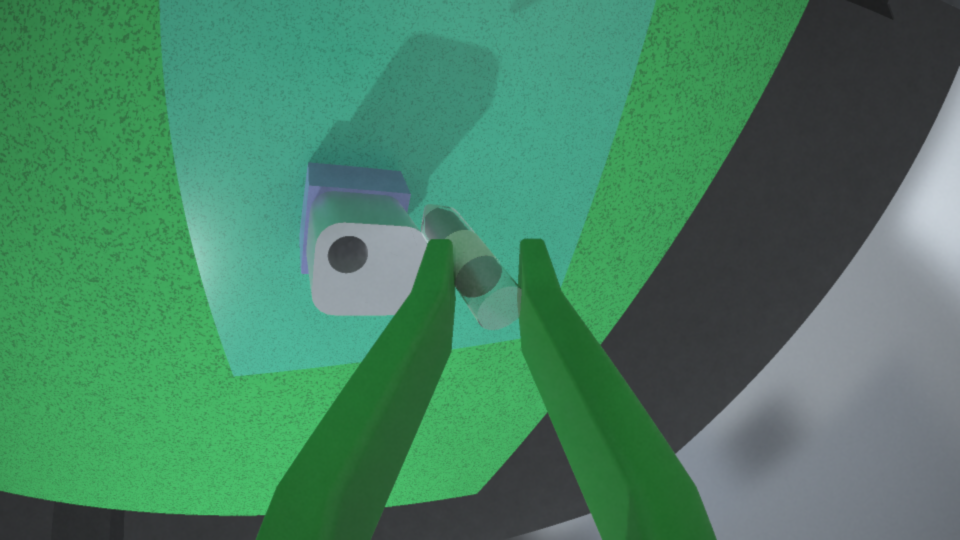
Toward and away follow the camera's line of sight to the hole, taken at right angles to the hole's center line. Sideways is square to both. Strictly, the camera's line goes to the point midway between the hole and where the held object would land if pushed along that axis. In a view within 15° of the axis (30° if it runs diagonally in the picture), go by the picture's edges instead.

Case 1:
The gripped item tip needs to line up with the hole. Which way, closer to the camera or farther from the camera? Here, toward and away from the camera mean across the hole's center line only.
Farther
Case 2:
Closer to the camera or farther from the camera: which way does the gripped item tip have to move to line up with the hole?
Farther
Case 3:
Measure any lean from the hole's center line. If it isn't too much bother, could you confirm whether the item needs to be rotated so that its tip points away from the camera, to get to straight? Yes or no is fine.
Yes
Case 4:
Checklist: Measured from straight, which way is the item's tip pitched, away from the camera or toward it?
The tip is pitched 7° toward the camera.
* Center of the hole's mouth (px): [348, 254]
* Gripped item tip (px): [428, 208]
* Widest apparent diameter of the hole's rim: 41 px
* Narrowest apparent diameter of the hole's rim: 37 px
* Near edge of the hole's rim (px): [338, 238]
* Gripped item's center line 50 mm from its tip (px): [485, 285]
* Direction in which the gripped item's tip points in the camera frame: [-0.41, -0.57, 0.71]
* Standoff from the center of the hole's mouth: 9.5 mm
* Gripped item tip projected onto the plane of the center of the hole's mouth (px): [421, 200]
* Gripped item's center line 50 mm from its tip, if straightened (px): [481, 269]
